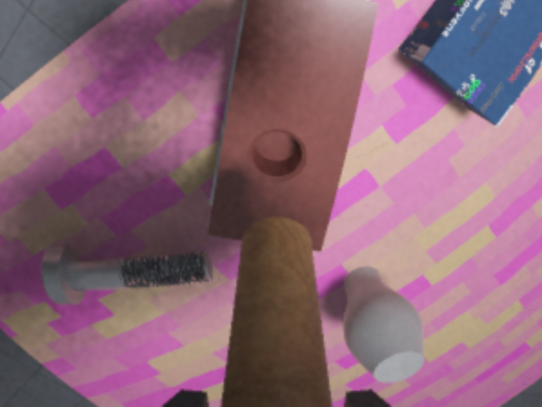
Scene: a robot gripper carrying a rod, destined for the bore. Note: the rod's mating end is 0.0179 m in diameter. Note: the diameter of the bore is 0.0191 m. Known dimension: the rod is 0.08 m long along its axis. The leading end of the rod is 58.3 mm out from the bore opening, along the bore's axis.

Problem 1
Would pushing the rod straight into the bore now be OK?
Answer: Yes. It's lined up and straight, so guide it straight in.
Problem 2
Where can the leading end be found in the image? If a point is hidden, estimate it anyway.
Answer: (276, 241)
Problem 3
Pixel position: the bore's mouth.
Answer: (277, 156)
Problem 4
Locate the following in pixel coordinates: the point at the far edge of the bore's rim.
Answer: (277, 178)
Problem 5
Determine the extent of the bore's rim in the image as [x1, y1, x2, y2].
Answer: [251, 133, 302, 178]
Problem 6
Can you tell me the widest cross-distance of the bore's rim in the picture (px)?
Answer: 50
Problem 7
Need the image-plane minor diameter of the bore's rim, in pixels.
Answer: 45
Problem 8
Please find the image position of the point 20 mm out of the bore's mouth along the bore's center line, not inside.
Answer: (277, 179)
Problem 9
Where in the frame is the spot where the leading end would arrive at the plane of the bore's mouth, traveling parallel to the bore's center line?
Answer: (276, 156)
